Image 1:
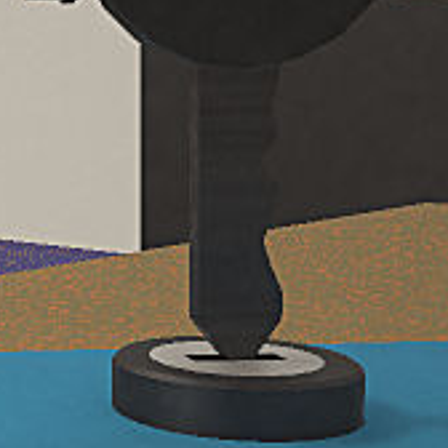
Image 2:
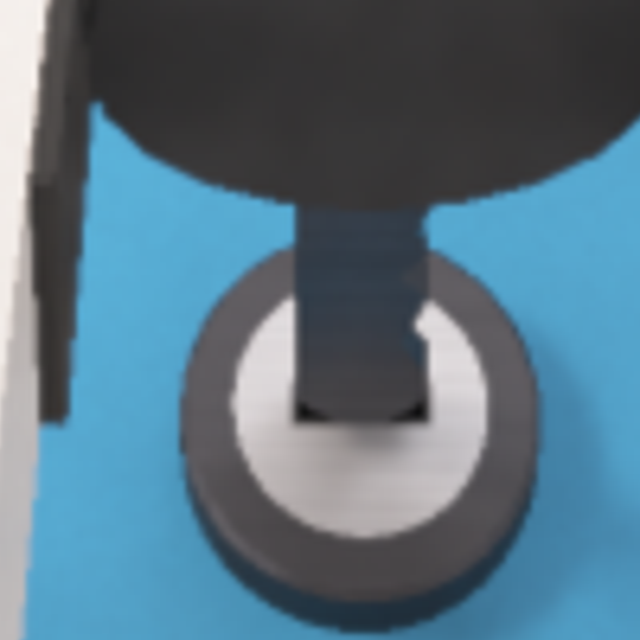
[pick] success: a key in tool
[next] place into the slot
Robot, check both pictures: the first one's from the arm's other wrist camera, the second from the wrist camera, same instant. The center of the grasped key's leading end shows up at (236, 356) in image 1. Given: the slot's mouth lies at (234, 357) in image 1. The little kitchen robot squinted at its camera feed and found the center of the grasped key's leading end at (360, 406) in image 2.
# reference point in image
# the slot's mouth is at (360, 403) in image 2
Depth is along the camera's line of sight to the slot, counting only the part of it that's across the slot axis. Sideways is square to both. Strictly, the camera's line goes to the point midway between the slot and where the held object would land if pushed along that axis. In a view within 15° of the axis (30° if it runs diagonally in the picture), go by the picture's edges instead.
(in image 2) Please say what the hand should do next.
It's lined up and straight, so guide it straight in.
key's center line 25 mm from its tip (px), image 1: (237, 33)
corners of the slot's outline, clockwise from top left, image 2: (289, 380), (430, 380), (432, 427), (290, 427)
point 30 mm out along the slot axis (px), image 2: (375, 87)
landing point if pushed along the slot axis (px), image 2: (360, 407)
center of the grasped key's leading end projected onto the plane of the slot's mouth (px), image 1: (236, 358)
